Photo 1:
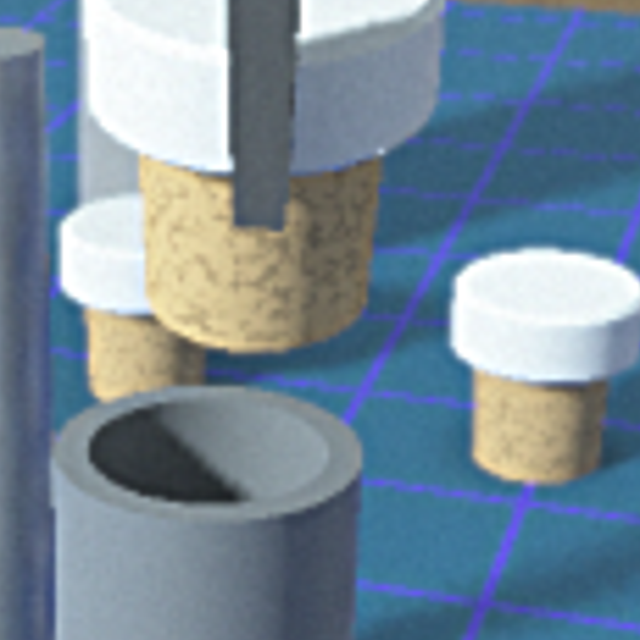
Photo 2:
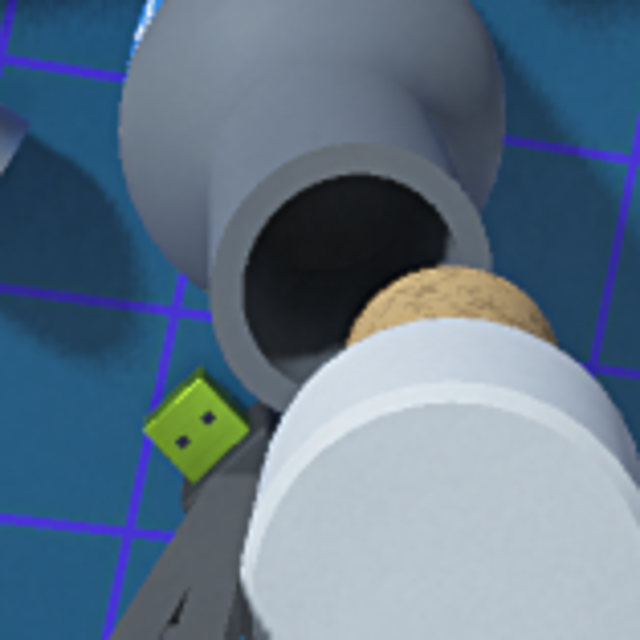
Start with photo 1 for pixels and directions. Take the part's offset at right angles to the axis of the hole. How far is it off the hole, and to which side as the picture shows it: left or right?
4.3 mm to the right
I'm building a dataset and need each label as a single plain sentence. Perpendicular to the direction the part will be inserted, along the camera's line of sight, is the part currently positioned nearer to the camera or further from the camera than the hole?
It is positioned further from the camera.
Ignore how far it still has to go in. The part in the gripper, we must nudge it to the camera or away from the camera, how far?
To the camera, 8.1 mm.
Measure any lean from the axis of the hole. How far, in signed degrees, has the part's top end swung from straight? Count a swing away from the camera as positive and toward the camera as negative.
-9°
